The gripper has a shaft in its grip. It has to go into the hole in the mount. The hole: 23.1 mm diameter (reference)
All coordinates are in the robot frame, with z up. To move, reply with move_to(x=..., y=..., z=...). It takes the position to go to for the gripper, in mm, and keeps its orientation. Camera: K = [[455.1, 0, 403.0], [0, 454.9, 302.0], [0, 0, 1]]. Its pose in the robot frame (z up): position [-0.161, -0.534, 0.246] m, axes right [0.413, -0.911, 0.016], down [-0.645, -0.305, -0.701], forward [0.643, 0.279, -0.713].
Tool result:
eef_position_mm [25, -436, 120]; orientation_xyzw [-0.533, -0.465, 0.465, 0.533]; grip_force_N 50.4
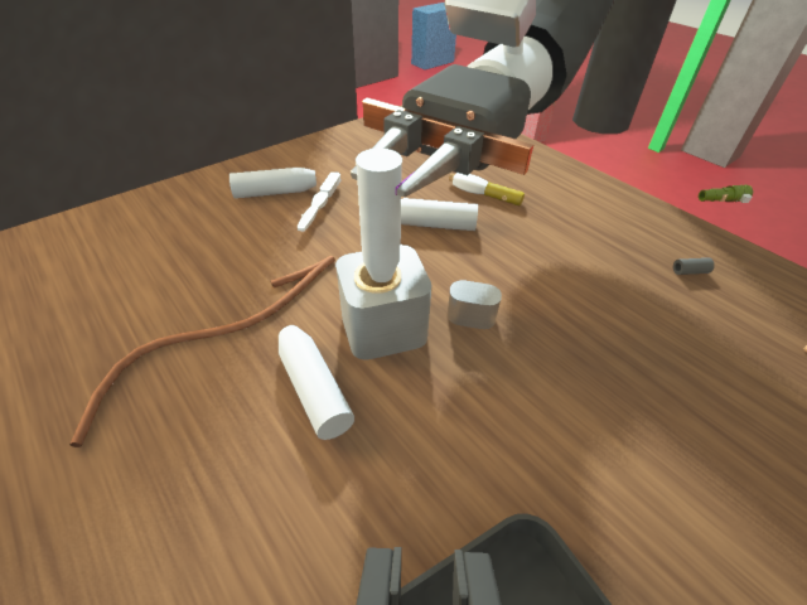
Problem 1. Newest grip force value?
50.4 N
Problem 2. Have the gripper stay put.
move_to(x=25, y=-436, z=120)
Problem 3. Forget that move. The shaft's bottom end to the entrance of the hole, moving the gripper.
move_to(x=25, y=-433, z=120)
